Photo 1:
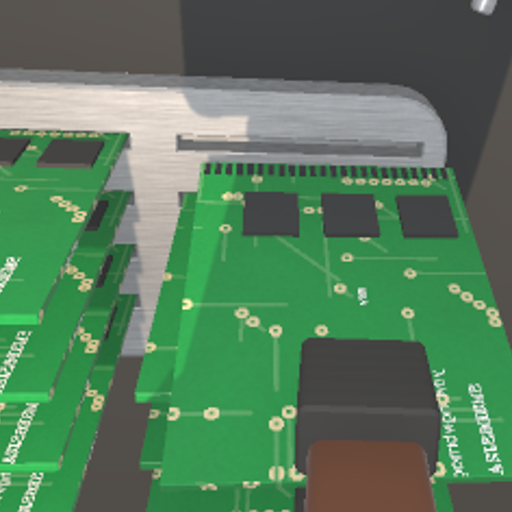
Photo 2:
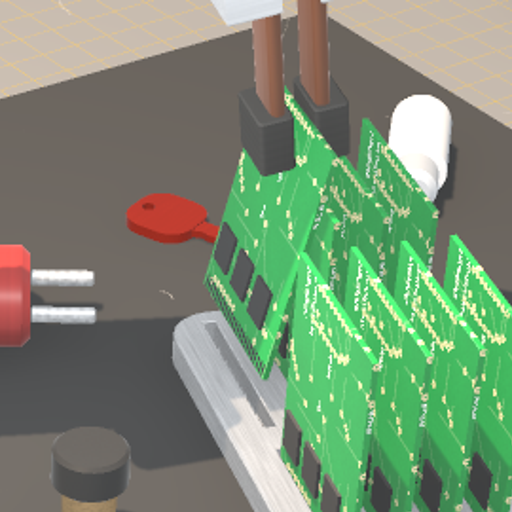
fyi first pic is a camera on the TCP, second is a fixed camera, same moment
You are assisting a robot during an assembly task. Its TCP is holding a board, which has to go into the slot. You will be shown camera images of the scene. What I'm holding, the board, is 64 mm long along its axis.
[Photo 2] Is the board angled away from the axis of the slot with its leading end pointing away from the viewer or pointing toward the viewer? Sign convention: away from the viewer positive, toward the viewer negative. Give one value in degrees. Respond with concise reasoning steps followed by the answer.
If it were straight, the board would be seen about 57° from end-on
It's seen about 63° from end-on
Its rear end leans 63 - 57 = 6° away from the viewer, so its leading end points toward the viewer
Final answer: -6
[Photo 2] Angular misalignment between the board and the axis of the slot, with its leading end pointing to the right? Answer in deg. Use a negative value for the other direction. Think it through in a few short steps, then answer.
Leading end at (234, 330)
50 mm back along its center line: (286, 162)
If it were straight, that would be at (247, 163)
The difference has a component of 38.8 px to the right
At about 3.94 px/mm, that's 38.8 / 3.94 = 9.8 mm
Its rear end leans asin(9.8 / 50) = 11° that way, so its leading end points to the left
Final answer: -11
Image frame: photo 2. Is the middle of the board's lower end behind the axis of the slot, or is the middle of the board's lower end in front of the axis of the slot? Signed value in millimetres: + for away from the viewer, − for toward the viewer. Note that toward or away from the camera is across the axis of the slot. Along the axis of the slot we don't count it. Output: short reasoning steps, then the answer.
Photo 2: leading end at (234, 330), slot at (238, 372)
Photo 1: leading end at (328, 167), slot at (302, 147)
Let g be the gap along the axis, d the offset away from photo 2's camera, and s the offset to the right in photo 2
s ≈ -2.0 mm
In photo 2 it looks 10.9 mm out along the axis: 0.83 g + 0.55 d = 10.9
In photo 1 it looks 4.9 mm across the axis (right is positive): 0.88 d - 0.47 s = 4.9
Solving: g = 10.2 mm, d = 4.5 mm
Final answer: +4.5
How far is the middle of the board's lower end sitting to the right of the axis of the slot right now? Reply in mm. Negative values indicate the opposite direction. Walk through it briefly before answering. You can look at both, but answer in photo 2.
Leading end at (234, 330), slot at (238, 372)
Gap along the axis ≈ 10.1 mm
Pushed straight in, it lands at (232, 362)
Its miss has a component of 7.6 px to the left
Scale that way ≈ 3.74 px/mm
Offset = 7.6 / 3.74 = 2.0 mm
Final answer: -2.0
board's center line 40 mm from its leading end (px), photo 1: (345, 328)
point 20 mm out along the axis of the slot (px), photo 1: (305, 191)
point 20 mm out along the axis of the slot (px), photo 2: (244, 308)
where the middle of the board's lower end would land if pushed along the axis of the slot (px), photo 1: (325, 146)
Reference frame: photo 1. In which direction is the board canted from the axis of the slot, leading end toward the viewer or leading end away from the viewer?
toward
